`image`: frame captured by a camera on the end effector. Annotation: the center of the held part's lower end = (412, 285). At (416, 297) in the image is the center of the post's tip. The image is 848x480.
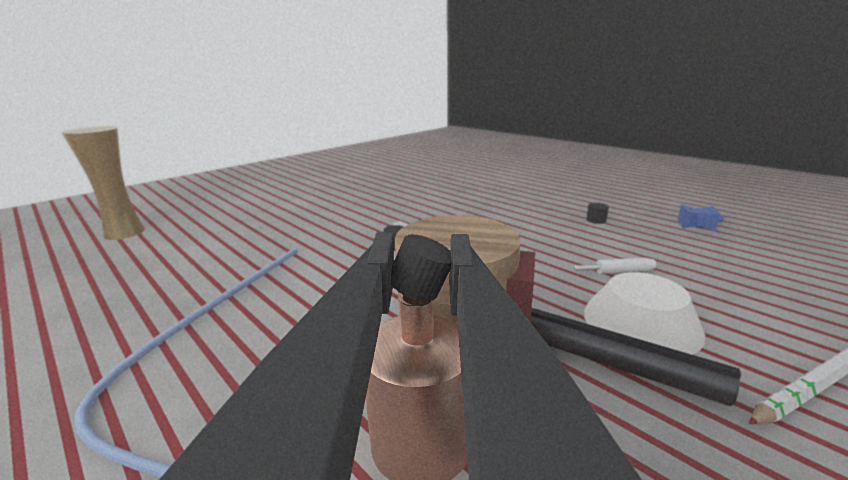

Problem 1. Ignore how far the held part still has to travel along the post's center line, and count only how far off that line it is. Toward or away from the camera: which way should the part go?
Away from the camera
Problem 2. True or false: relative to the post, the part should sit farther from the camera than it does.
True
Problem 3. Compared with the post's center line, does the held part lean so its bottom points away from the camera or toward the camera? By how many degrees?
Toward, 1°
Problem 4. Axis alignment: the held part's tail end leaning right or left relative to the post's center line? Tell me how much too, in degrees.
Right, 24°
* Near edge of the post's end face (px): (416, 306)
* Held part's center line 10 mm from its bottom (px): (424, 260)
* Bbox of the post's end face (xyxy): [399, 288, 432, 306]
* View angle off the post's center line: 58°
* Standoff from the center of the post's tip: 5.5 mm
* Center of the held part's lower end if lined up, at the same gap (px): (415, 283)
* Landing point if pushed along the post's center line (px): (413, 299)
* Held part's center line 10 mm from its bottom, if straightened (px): (411, 259)
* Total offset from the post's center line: 1.7 mm
